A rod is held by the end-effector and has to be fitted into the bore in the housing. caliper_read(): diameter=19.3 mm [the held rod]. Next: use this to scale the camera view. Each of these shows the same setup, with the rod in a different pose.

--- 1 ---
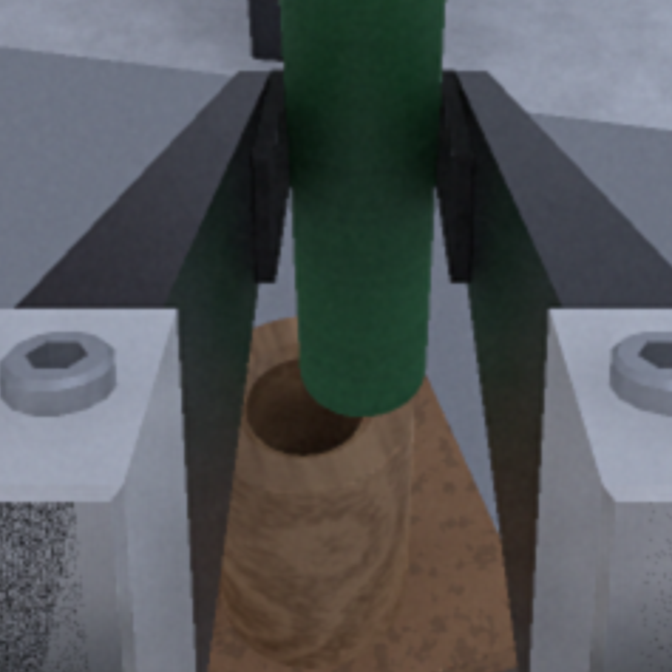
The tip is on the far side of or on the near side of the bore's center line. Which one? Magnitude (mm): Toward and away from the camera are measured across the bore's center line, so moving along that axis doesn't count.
16.2 mm to the near side
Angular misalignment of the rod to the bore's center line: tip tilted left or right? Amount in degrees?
0.1 degrees right
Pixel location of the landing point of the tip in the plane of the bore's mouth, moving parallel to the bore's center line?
(363, 475)

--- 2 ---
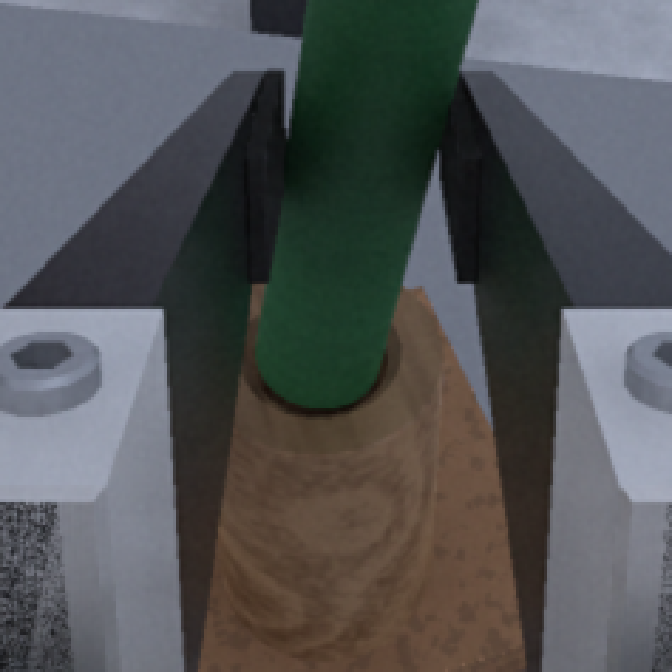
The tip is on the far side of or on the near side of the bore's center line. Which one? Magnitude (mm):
2.1 mm to the near side
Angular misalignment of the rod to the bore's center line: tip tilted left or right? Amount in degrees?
8.3 degrees left
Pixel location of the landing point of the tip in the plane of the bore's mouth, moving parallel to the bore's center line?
(318, 362)

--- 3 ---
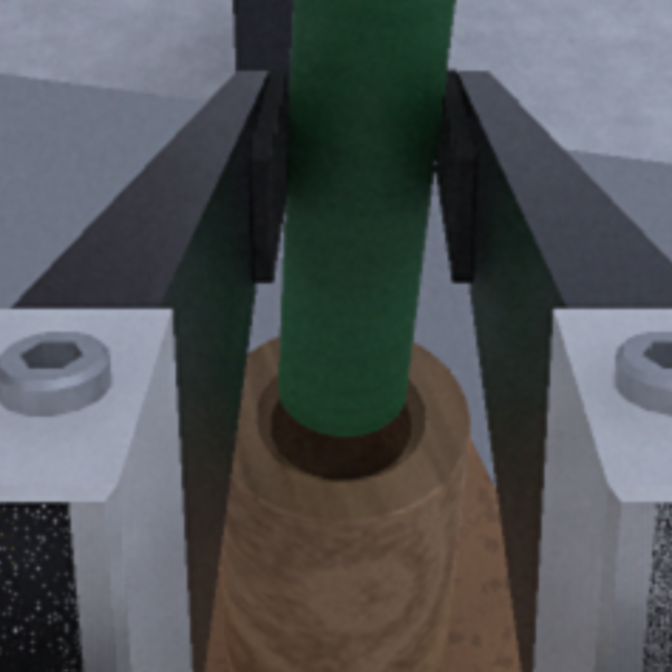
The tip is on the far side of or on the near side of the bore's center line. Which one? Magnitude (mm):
2.0 mm to the far side
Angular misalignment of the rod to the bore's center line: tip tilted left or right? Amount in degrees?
2.5 degrees left
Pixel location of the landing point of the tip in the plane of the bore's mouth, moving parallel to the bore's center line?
(342, 403)

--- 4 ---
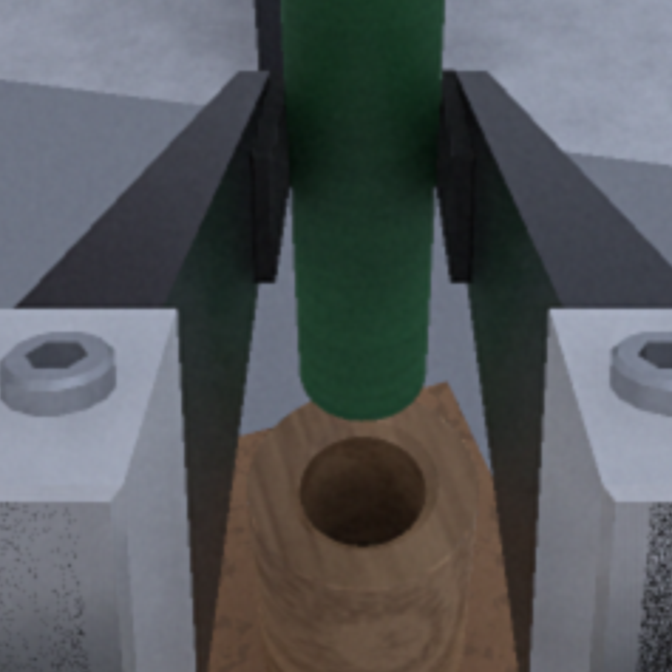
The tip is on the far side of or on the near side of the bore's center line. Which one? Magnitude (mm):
0.0 mm
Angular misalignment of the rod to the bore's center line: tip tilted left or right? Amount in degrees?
0.0 degrees
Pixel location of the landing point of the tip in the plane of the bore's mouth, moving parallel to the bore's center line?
(362, 482)

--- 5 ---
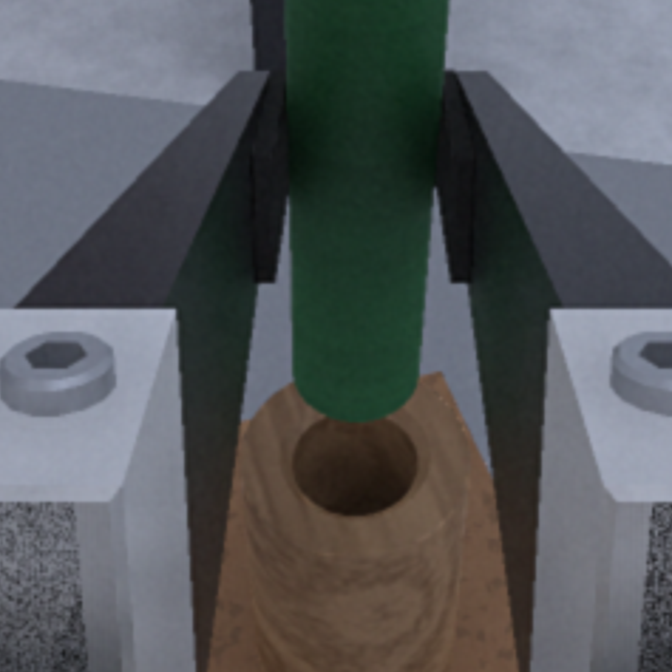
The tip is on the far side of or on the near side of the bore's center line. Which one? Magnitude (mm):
4.4 mm to the near side
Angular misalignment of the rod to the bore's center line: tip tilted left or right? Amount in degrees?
1.1 degrees left
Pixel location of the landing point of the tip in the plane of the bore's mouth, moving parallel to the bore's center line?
(355, 476)
